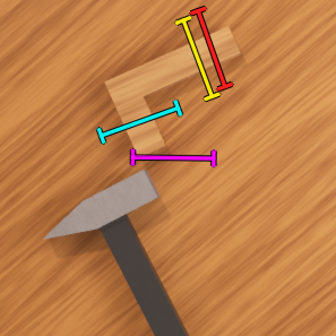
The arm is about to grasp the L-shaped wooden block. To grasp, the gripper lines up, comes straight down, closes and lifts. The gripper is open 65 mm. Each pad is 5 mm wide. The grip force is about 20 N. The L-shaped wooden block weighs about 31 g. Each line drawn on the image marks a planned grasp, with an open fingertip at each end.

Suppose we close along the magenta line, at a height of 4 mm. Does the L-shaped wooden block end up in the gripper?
No
